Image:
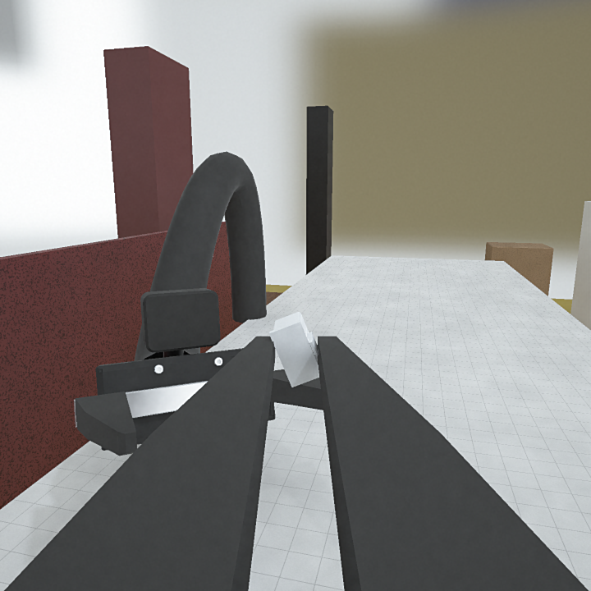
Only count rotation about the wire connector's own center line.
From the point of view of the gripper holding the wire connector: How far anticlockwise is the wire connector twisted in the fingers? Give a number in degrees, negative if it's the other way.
22
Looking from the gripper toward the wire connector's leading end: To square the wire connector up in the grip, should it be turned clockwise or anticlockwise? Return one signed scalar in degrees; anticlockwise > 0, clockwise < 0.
-22
